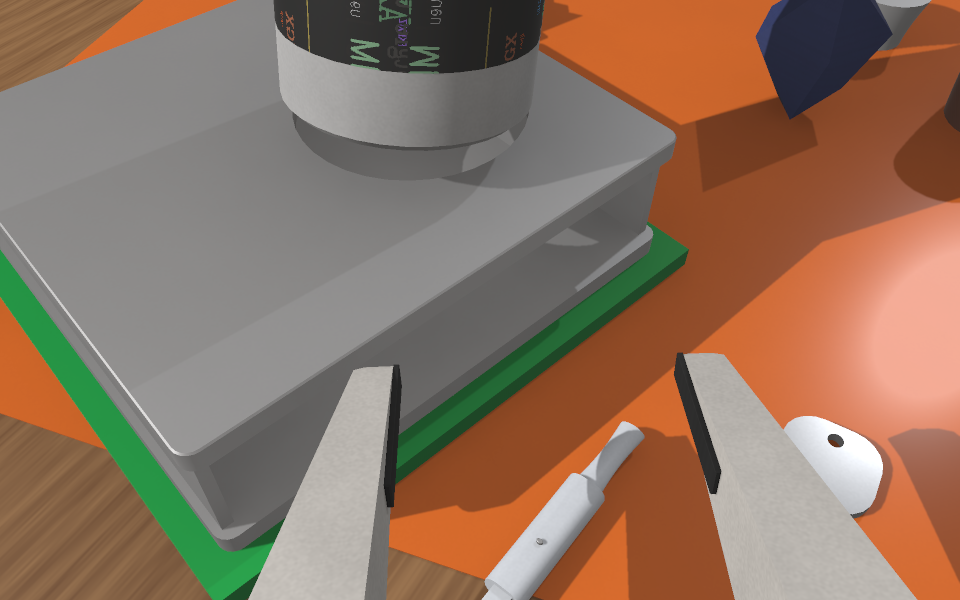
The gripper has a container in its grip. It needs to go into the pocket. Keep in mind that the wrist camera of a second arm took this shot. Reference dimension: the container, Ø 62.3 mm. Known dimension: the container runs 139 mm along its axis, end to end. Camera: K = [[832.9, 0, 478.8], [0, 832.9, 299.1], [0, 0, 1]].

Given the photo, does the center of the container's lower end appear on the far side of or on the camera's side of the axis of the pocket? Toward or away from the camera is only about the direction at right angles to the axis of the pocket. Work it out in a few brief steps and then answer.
Bottom at [407, 95], pocket at [411, 102]
Gap along the axis ≈ 9.9 mm
Pushed straight in, it lands at [409, 127]
Its miss has a component of 24.8 px towards the camera
Scale that way ≈ 2.3 px/mm
Offset = 24.8 / 2.3 = 10.8 mm
Answer: camera's side
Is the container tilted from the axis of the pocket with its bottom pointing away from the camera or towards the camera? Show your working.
If it were straight, the container would be seen about 55° from end-on
It's seen about 66° from end-on
Its rear end leans 66 - 55 = 11° away from the camera, so its bottom points towards the camera
Answer: towards
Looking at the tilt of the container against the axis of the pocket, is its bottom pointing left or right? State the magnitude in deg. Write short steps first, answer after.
Bottom at [407, 95]
20 mm back along its center line: [410, 16]
If it were straight, that would be at [403, 23]
The difference has a component of 7.0 px right
At about 4.27 px/mm, that's 7.0 / 4.27 = 1.6 mm
Its rear end leans asin(1.6 / 20) = 5° that way, so its bottom points left
Answer: left, 5 deg
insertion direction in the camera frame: [-0.02, 0.66, 0.75]
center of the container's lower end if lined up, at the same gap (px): [409, 71]
